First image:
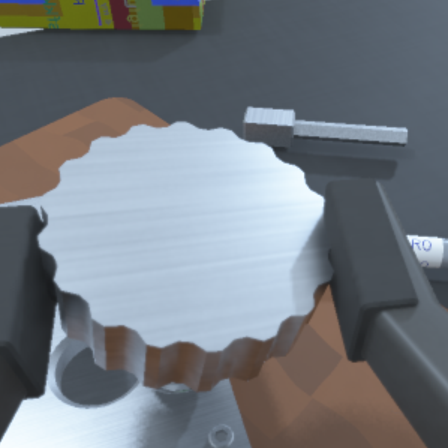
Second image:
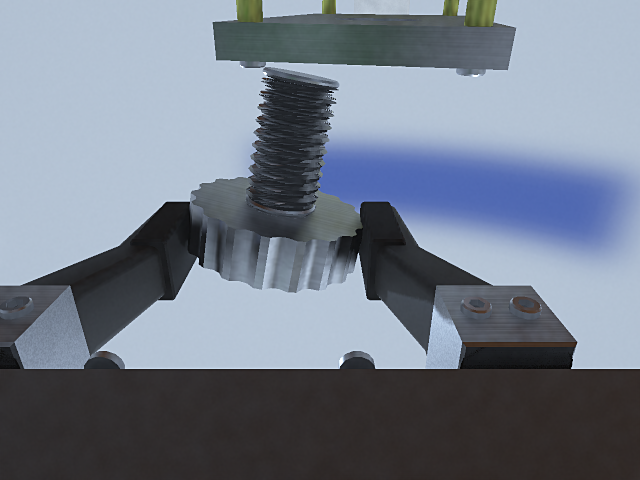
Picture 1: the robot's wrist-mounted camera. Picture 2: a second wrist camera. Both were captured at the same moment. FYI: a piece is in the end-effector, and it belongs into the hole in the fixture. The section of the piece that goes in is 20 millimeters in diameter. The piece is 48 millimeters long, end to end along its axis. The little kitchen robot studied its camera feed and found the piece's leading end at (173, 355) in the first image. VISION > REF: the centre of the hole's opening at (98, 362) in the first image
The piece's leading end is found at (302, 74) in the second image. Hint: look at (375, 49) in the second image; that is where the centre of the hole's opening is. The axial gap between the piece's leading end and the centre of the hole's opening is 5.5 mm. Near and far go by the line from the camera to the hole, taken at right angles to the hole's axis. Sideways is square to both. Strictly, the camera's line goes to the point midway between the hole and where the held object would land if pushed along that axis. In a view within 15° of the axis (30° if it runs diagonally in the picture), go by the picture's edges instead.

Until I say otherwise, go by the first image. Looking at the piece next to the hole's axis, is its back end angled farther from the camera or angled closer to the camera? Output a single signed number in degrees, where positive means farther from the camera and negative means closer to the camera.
-8
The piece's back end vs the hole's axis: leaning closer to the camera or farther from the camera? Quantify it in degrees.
8° closer
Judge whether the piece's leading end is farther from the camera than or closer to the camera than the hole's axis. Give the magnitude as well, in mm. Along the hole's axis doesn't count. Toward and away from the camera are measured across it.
8.4 mm closer
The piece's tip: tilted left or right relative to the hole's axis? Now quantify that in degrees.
9° left
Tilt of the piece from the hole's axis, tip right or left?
Left
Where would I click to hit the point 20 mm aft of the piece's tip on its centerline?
(181, 309)
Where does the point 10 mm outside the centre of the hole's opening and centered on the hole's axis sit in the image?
(89, 339)
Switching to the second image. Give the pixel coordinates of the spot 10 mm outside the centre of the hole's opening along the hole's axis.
(373, 91)
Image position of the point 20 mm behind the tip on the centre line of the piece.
(288, 153)
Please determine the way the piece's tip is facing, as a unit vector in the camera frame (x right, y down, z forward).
[0.19, -0.90, -0.38]
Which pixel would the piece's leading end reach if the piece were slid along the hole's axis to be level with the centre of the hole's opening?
(301, 50)
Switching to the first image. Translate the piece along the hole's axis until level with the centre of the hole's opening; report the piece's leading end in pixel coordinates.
(176, 367)
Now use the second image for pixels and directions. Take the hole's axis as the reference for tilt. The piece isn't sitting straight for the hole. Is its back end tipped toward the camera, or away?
Toward
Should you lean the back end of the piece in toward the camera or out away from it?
away
